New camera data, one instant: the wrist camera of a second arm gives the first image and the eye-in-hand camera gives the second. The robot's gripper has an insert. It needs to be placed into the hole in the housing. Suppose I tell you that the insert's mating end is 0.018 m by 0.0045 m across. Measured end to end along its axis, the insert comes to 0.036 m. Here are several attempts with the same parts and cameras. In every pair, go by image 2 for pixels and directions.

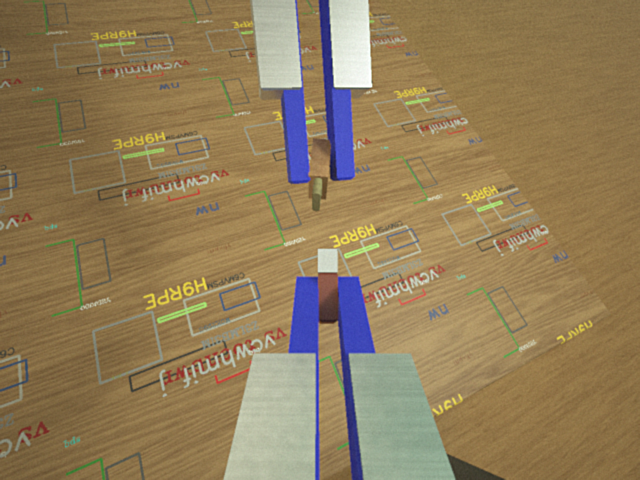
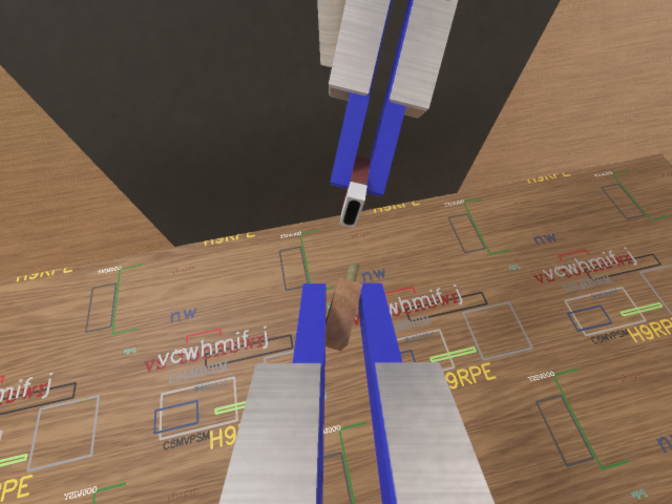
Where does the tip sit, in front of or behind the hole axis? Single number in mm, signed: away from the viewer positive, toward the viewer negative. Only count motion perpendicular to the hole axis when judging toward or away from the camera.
5.1

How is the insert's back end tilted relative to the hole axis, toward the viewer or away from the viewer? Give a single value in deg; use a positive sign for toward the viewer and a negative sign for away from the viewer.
-9
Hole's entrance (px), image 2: (351, 213)

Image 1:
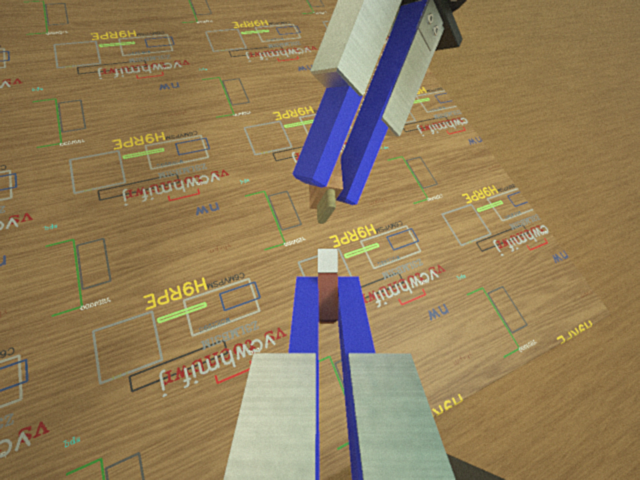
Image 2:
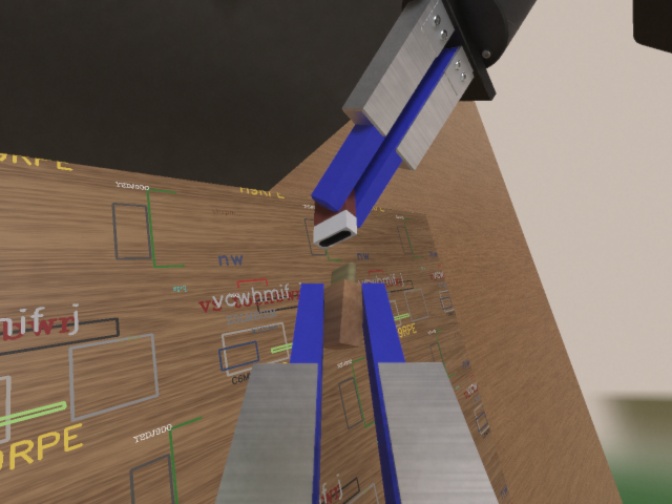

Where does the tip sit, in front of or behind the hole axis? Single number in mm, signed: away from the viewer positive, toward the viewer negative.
-2.9

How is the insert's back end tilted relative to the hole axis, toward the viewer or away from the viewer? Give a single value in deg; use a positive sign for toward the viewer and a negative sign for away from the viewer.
-7
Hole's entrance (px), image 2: (334, 238)

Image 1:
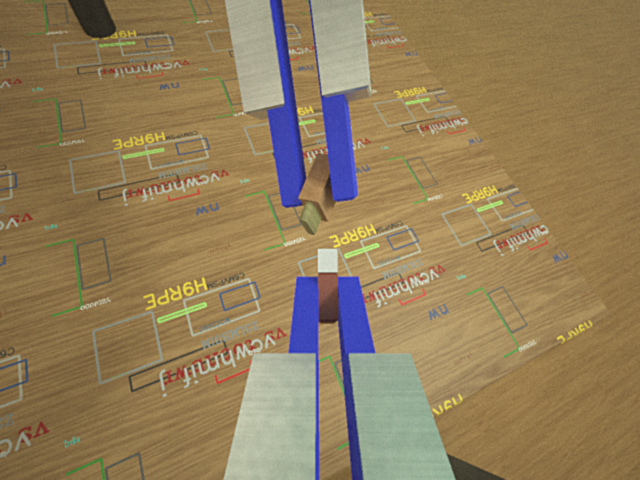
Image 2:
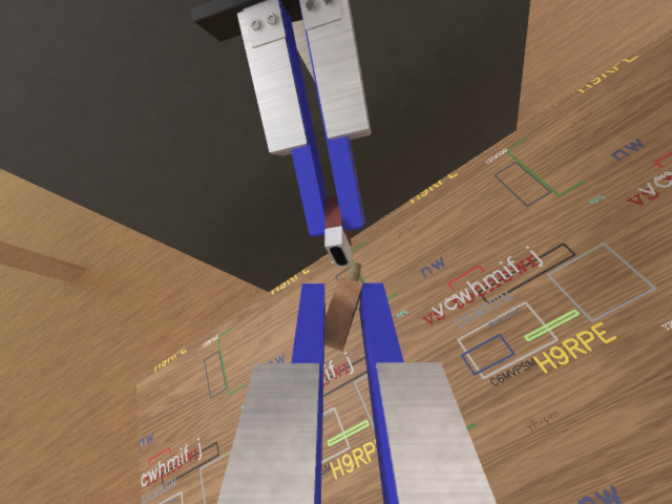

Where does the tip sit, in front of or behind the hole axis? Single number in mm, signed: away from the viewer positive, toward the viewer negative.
-7.6

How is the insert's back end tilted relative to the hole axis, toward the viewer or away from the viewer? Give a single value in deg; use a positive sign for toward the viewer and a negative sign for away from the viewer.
-5
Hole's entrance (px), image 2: (339, 256)

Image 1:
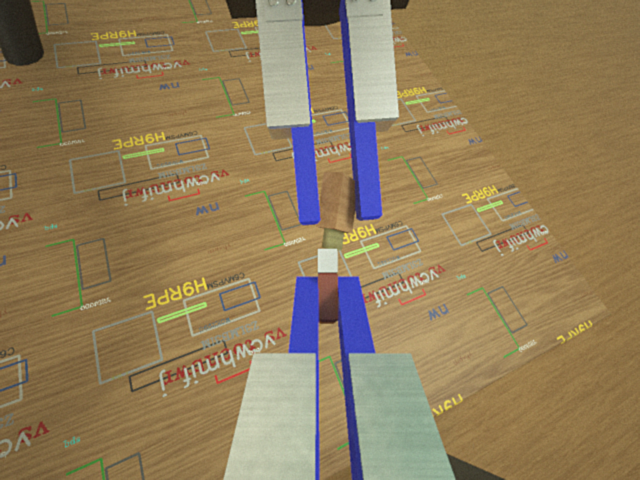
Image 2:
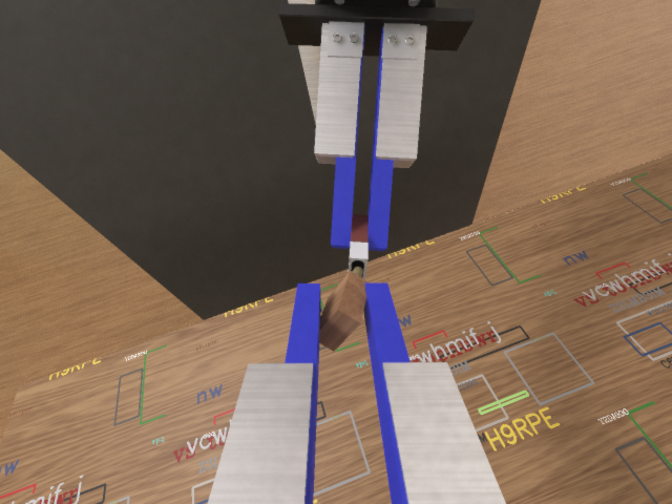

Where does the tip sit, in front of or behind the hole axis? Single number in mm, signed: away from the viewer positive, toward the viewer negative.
0.9

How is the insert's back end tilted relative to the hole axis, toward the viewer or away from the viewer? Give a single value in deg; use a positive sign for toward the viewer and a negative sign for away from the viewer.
17
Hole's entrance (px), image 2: (357, 273)

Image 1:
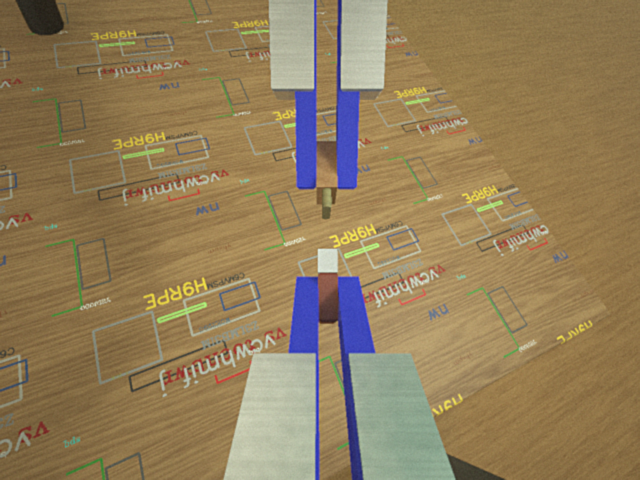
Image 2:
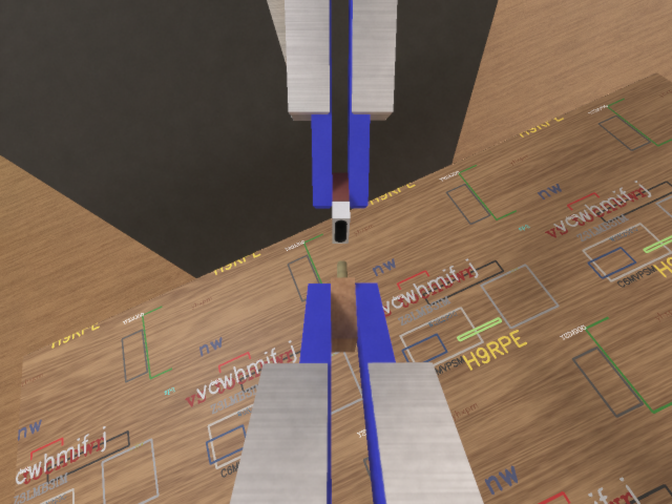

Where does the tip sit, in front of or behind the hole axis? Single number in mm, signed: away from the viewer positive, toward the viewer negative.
0.0

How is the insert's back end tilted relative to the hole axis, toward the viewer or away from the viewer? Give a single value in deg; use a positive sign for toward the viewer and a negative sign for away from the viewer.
0
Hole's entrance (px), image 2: (340, 231)
